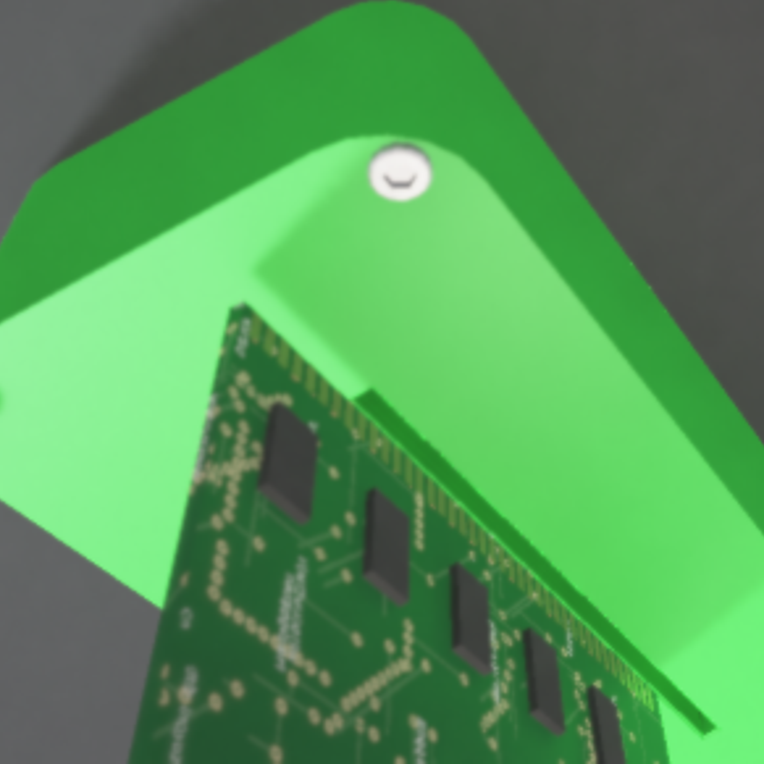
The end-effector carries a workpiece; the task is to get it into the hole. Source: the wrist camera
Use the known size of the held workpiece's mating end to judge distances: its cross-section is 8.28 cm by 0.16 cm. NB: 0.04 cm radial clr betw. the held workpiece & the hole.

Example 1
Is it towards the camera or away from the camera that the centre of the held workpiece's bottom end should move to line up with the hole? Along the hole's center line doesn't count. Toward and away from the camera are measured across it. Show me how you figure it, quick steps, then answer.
Leading end at (482, 534), hole at (566, 593)
Gap along the axis ≈ 2.7 mm
Pushed straight in, it lands at (480, 516)
Its miss has a component of 91.6 px towards the camera
Scale that way ≈ 5.63 px/mm
Offset = 91.6 / 5.63 = 16.3 mm
Final answer: Away
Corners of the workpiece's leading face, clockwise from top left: (243, 319), (258, 311), (650, 686), (639, 692)
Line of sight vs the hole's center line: 52°
